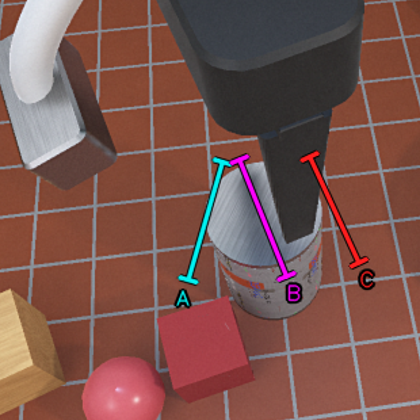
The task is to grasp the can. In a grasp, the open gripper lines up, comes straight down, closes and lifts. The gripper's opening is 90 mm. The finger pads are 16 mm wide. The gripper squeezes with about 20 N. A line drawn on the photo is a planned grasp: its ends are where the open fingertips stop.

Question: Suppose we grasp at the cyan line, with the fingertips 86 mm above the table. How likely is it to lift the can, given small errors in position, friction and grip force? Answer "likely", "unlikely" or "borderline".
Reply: unlikely
